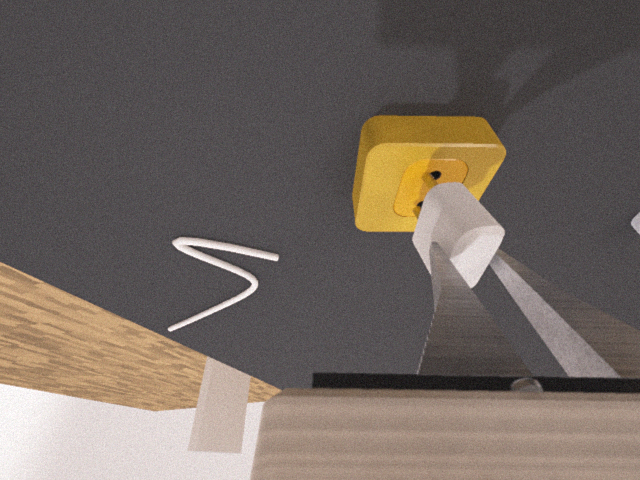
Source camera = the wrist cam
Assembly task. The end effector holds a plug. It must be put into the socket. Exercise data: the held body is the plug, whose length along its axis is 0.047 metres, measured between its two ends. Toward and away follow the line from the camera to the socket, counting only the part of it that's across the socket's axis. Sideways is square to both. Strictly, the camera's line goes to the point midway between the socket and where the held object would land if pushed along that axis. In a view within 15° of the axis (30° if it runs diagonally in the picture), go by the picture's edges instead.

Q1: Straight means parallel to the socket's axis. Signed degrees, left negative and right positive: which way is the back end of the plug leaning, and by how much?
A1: +11°

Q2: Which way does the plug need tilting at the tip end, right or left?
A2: Right

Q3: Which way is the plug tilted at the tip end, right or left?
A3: Left

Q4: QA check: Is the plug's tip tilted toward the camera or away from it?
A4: The tip is tilted 4° away from the camera.

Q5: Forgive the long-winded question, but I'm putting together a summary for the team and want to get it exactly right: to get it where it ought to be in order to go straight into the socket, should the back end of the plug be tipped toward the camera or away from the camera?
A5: Away

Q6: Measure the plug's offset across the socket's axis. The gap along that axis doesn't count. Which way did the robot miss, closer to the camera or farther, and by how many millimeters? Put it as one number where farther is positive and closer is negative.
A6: -2 mm

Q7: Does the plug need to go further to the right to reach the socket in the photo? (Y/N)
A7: Y

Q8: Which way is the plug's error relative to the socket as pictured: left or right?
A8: Left
